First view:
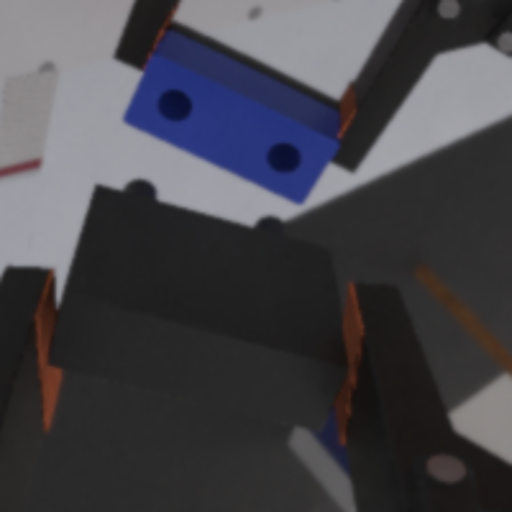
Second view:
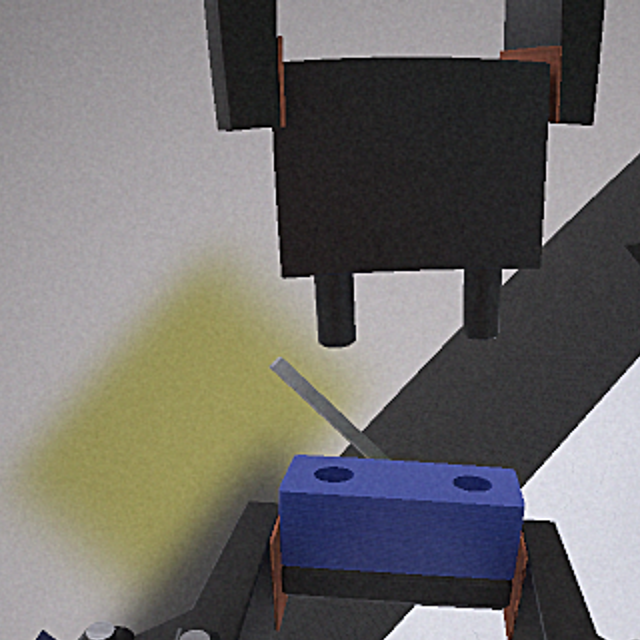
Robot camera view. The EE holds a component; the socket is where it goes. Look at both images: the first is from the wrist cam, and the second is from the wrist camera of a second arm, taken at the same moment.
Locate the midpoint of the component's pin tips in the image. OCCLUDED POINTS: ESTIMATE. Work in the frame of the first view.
[205, 211]
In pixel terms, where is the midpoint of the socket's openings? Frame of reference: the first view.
[229, 131]
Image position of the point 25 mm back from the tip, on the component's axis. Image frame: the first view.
[202, 276]
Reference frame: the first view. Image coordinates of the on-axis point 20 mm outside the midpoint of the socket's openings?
[216, 176]
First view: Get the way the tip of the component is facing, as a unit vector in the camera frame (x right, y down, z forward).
[-0.03, -0.54, 0.84]
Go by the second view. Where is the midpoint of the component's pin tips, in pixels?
[409, 338]
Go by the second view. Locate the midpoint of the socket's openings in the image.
[403, 478]
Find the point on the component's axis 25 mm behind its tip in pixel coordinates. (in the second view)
[408, 206]
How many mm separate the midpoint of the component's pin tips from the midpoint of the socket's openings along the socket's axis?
26.6 mm
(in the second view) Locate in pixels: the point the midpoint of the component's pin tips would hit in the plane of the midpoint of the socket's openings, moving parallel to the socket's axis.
[400, 469]
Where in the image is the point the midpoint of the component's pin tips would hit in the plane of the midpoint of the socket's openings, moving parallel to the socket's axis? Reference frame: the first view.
[223, 149]
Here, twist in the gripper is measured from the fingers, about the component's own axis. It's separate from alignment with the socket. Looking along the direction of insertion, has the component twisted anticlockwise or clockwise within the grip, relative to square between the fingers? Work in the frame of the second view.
clockwise
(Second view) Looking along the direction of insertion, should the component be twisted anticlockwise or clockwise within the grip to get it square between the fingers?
anticlockwise
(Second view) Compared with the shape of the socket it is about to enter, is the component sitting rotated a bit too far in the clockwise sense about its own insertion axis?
No
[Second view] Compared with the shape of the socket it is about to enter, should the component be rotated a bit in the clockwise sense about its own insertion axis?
Yes
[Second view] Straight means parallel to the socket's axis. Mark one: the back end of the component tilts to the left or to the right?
left
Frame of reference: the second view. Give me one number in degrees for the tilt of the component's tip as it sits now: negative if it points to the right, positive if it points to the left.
-5°
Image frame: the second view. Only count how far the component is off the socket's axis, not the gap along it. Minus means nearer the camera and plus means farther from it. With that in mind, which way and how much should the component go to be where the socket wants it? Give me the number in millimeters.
-4.6 mm
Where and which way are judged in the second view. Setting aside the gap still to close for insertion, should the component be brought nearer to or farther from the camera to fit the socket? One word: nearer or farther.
nearer
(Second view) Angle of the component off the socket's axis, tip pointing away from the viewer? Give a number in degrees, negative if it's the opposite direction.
8
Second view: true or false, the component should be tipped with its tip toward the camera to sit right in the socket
true
